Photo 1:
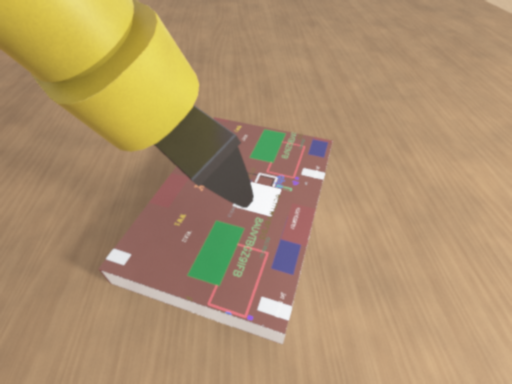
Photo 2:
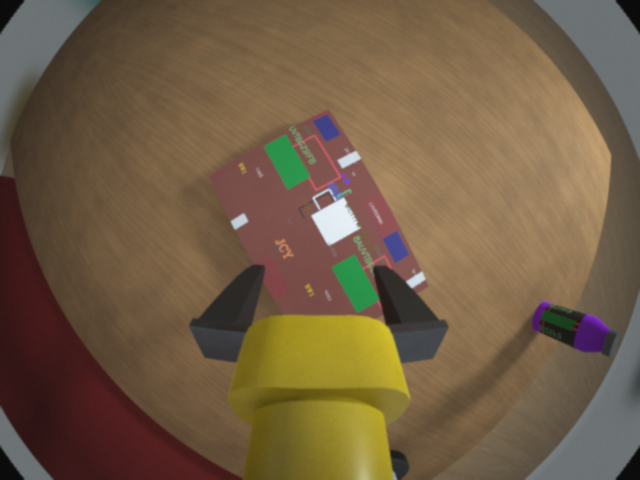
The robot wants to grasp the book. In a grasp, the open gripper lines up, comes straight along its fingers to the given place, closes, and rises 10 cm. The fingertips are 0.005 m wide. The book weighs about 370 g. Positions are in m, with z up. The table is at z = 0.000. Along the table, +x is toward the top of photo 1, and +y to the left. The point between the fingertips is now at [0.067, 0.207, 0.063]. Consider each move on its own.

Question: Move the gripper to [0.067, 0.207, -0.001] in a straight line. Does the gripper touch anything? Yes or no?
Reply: Yes

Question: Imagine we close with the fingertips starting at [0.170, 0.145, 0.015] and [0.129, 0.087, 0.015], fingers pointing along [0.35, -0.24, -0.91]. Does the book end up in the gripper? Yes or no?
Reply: No

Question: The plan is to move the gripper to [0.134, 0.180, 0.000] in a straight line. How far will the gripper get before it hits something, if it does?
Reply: About 0.064 m
